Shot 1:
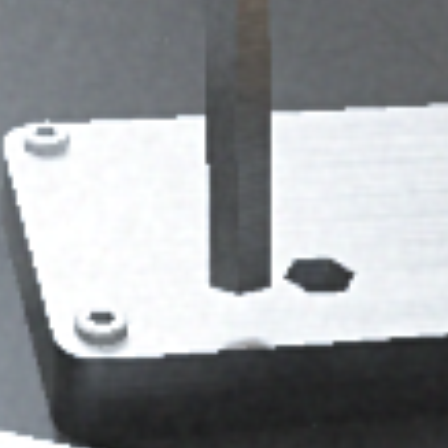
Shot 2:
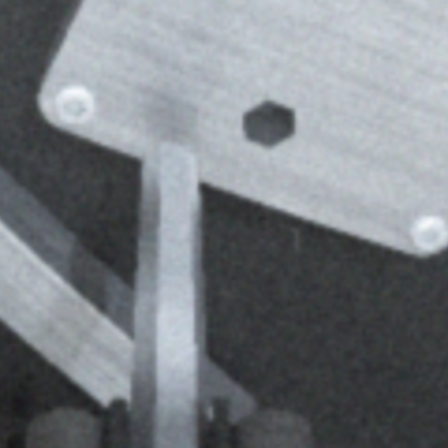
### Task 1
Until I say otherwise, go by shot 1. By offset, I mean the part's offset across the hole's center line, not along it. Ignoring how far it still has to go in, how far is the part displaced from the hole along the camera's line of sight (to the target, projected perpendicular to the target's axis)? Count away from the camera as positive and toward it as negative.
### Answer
-12 mm
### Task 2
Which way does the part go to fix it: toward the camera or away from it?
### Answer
Away from the camera, 12 mm.
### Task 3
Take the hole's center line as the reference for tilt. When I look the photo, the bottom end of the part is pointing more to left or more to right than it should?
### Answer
right
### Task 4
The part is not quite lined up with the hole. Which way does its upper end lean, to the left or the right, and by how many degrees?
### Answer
To the left, 5°
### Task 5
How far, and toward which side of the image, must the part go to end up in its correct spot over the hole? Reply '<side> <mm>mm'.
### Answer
right 9mm
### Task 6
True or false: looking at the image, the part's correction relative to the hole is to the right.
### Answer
True
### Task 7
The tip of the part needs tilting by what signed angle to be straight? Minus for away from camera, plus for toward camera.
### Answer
-5°
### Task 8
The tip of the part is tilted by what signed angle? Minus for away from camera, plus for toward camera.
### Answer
+5°
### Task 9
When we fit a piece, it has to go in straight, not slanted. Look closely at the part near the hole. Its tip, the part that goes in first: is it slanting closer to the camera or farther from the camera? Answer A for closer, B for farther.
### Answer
A
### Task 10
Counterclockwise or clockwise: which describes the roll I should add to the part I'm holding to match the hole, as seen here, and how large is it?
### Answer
Clockwise, 14°.
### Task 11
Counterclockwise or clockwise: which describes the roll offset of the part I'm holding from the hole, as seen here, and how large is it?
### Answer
Counterclockwise, 14°.
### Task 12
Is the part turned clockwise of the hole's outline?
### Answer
No.
